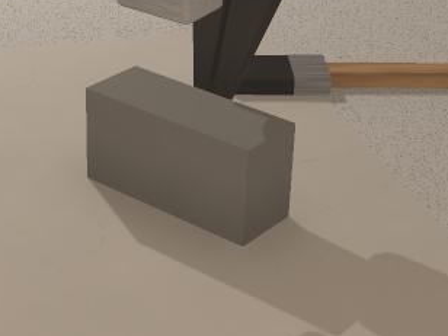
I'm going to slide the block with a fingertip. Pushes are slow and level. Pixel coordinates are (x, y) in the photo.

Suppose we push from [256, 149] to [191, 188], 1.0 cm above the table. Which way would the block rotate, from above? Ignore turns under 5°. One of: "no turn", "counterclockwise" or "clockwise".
clockwise
